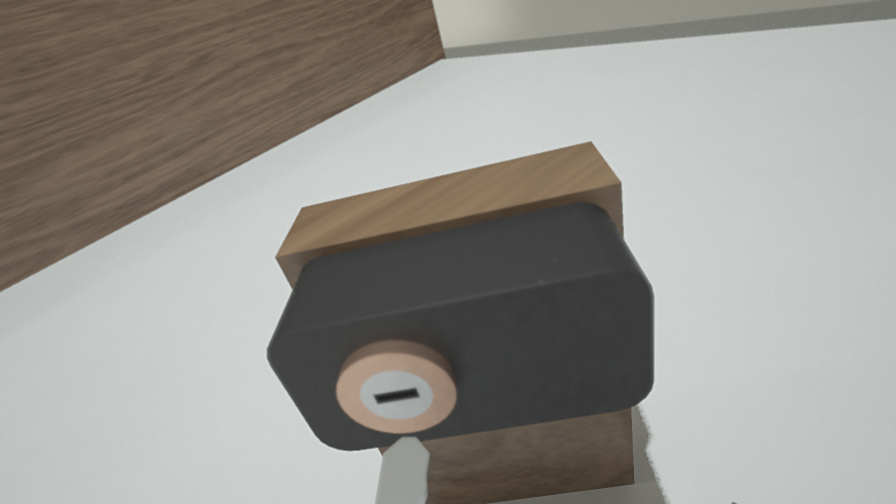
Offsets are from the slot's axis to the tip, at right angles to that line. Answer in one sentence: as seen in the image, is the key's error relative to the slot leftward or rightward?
Its error is rightward.
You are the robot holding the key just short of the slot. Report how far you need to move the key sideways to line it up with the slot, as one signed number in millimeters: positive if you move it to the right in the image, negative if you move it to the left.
-3 mm
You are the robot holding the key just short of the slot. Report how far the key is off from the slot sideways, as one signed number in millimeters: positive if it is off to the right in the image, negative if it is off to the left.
+3 mm
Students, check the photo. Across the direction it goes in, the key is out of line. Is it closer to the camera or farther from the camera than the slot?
Closer
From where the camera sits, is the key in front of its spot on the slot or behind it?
in front
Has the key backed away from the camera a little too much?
No
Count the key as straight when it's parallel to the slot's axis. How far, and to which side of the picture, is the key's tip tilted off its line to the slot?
2° to the right
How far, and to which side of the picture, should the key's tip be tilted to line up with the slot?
2° to the left
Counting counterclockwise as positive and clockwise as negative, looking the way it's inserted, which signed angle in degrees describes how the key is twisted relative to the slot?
-10°
